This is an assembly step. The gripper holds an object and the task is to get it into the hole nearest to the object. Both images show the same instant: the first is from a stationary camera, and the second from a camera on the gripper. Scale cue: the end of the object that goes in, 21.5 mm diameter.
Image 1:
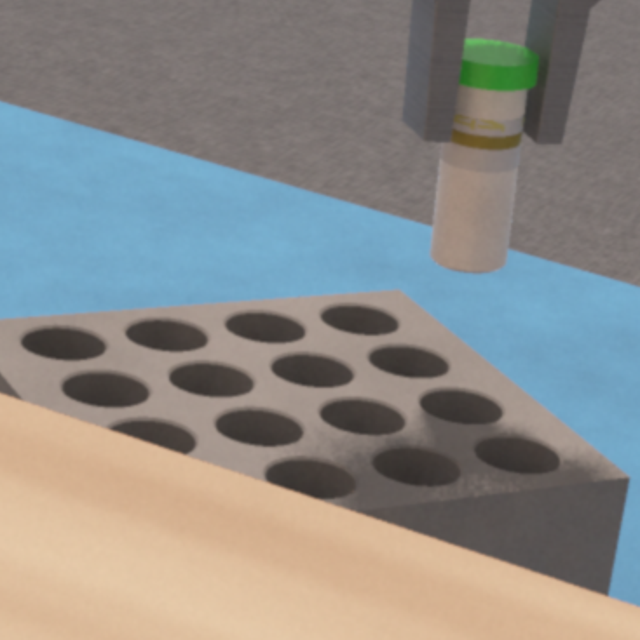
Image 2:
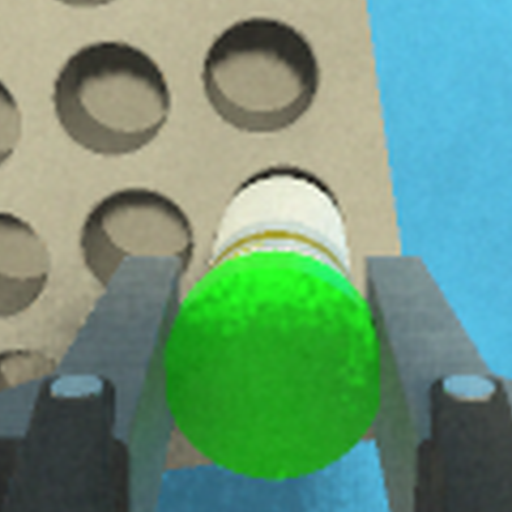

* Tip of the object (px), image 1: x=467, y=261
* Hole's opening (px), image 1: x=461, y=405
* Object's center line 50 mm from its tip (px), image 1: x=487, y=88
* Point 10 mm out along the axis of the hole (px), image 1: x=466, y=373
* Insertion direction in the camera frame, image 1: [-0.15, 0.91, 0.39]
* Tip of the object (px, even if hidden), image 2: x=281, y=237
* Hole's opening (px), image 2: x=283, y=223
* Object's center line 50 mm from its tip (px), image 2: x=275, y=343
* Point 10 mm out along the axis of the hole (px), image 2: x=284, y=236
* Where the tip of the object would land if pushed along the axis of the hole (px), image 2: x=280, y=181
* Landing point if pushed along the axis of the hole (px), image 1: x=448, y=391
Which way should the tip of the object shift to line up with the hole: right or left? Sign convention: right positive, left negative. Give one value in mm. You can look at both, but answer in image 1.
4.4
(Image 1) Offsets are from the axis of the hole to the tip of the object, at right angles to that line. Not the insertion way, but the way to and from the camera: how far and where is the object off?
8.0 mm too far from the camera
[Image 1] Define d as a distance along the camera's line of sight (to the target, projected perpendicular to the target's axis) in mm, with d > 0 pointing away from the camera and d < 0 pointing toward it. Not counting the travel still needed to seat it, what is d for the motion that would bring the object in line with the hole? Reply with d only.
-8.0
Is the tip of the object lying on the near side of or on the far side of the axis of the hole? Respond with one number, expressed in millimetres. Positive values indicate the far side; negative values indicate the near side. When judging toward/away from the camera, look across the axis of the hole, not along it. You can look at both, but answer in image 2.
-9.1
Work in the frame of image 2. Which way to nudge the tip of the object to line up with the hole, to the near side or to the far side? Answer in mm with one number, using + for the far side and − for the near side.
9.1
